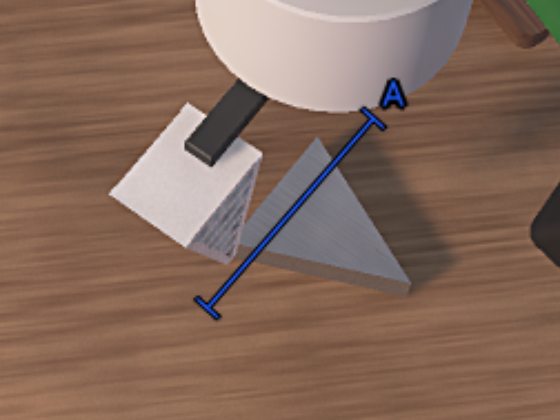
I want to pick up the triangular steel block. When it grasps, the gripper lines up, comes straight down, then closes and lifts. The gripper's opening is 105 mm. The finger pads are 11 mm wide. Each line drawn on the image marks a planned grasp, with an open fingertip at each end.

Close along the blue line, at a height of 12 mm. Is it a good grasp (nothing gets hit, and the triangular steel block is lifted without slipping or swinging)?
Yes
